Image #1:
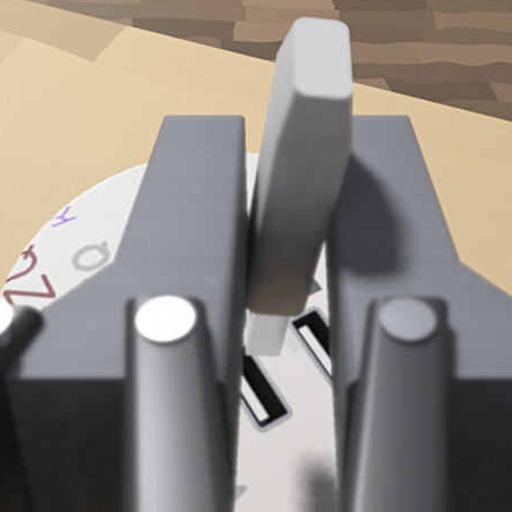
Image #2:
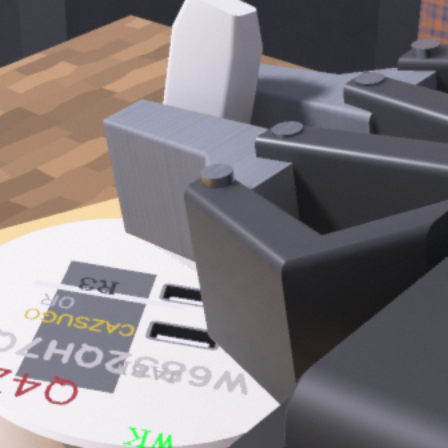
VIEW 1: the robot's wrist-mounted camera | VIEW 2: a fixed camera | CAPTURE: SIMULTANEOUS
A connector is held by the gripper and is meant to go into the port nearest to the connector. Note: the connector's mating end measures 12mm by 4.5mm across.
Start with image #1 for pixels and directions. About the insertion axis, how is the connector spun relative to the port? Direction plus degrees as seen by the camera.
CW 32.7°
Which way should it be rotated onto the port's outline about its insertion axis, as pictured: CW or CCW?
CCW
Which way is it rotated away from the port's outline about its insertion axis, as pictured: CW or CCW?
CW
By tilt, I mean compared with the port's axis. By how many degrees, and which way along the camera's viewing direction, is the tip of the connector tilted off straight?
2.3° away from the camera
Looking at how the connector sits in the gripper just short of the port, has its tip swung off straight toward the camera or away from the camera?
Its tip has swung 2.3° away from the camera.
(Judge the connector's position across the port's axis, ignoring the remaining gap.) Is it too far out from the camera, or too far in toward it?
Too far out from the camera, 1.1 mm.
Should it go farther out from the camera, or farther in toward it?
Farther in toward the camera, 1.1 mm.
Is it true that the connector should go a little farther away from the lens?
No
